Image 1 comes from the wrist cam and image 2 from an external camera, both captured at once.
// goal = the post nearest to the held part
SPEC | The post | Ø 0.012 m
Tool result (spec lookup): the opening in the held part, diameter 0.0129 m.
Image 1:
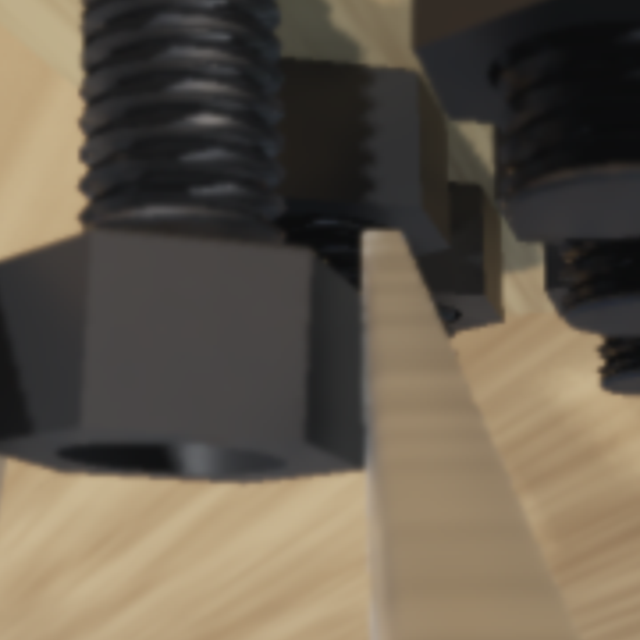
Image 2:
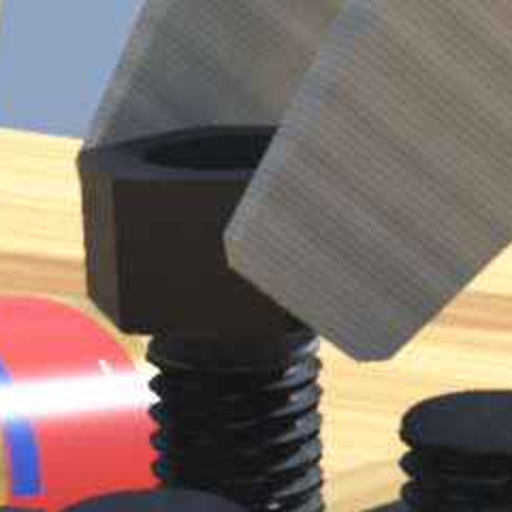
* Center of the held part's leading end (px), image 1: (181, 280)
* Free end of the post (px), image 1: (182, 248)
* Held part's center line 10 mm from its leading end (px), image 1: (172, 456)
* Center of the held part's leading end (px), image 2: (245, 304)
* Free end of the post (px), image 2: (233, 337)
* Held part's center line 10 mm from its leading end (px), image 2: (238, 154)
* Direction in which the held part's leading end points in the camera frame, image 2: [0.04, 0.97, 0.26]
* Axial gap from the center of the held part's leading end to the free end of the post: 2.2 mm
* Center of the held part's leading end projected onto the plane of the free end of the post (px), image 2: (246, 335)
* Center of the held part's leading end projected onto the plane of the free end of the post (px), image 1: (181, 243)

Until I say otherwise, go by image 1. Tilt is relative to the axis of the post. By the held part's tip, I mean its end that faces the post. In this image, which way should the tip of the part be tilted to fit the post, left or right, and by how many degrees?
Left, 3 degrees

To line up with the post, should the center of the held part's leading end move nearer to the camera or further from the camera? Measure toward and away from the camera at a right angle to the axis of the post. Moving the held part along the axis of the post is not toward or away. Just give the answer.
Further

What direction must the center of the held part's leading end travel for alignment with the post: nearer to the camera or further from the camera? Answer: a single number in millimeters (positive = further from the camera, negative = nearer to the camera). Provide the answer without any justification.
+0.9

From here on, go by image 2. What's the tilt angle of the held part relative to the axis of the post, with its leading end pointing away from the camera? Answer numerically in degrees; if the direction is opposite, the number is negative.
-3

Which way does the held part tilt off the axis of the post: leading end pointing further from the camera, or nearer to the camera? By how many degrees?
3° nearer

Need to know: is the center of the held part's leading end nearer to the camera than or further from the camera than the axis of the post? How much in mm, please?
0.4 mm further
